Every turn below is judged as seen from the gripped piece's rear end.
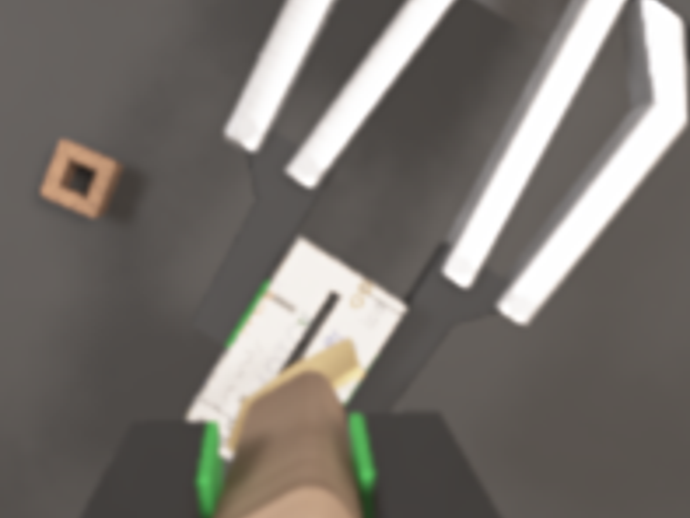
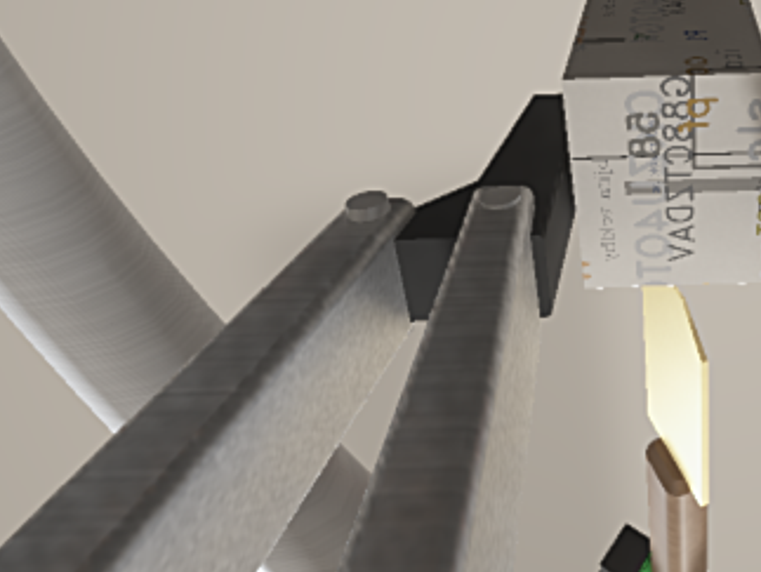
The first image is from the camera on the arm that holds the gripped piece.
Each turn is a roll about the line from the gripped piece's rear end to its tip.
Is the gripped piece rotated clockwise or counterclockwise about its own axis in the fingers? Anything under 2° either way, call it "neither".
Counterclockwise
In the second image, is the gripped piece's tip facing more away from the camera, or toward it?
Toward
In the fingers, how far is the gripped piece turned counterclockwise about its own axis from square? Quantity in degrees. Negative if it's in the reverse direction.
+29
